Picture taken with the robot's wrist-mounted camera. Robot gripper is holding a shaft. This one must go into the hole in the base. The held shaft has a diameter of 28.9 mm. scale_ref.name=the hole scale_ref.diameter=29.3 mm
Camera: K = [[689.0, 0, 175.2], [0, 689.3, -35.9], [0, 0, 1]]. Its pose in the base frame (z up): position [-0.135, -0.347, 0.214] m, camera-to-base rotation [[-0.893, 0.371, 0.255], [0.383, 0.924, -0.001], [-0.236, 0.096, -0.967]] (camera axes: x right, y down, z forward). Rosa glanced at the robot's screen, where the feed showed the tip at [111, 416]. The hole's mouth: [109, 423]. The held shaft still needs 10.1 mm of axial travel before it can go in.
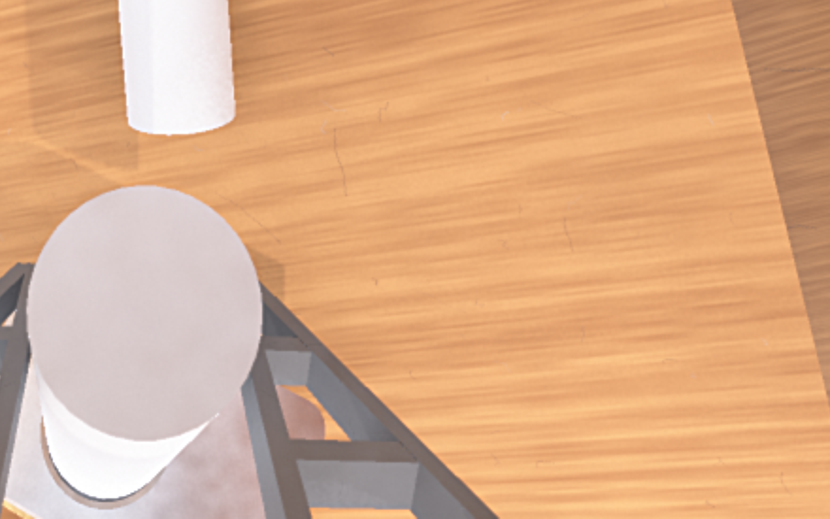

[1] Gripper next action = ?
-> It's lined up and straight, so guide it straight in.

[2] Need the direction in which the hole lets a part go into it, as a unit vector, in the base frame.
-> [0.54, 0.55, -0.64]
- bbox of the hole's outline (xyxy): [46, 353, 170, 501]
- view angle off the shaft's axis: 8 degrees
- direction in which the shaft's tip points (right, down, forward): [-0.12, 0.65, 0.75]
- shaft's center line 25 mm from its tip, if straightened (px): [117, 397]
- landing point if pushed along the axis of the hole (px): [109, 423]
